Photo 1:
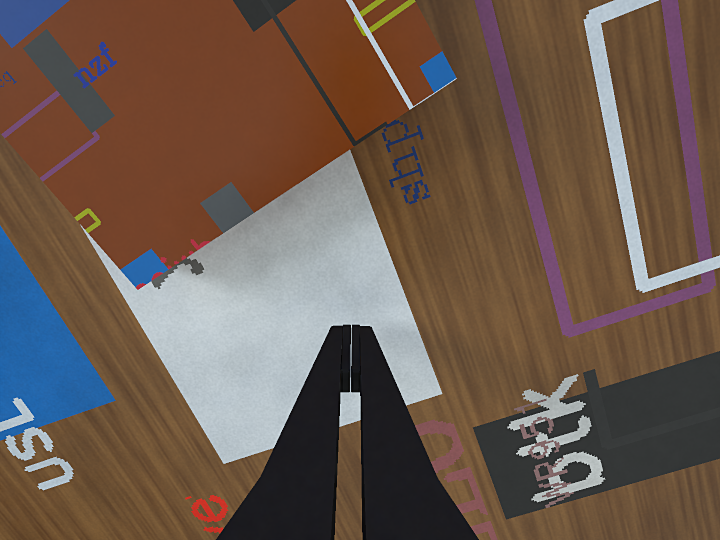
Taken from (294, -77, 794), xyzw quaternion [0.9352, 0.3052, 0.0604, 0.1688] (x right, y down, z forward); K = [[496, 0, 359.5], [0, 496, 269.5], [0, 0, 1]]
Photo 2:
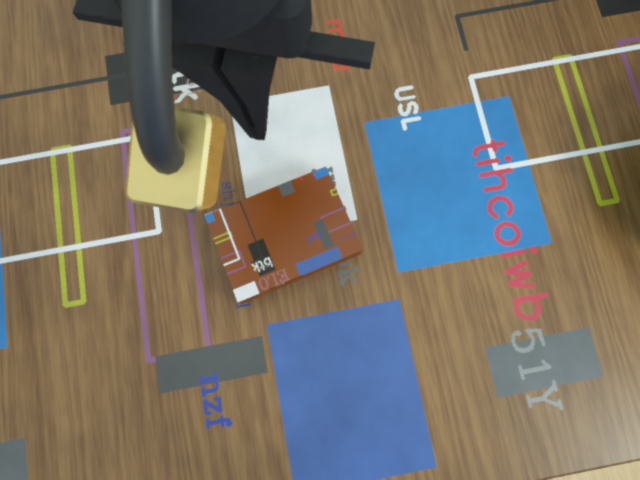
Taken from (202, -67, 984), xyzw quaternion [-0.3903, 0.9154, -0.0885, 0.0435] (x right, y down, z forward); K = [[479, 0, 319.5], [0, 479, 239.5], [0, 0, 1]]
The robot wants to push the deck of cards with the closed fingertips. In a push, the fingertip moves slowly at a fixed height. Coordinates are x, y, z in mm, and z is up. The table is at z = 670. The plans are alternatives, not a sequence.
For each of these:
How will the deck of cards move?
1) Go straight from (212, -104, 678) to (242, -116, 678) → It slides, and turns counterclockwise by about 20° (seen from above).
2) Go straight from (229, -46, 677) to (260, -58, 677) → It slides, and turns clockwise by about 15° (seen from above).
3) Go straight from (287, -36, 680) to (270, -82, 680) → It slides along with almost no turn.
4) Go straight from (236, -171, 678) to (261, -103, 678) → It slides along with almost no turn.
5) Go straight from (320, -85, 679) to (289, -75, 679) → It slides, and turns counterclockwise by about 15° (seen from above).
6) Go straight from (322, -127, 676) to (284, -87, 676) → It slides, and turns counterclockwise by about 15° (seen from above).
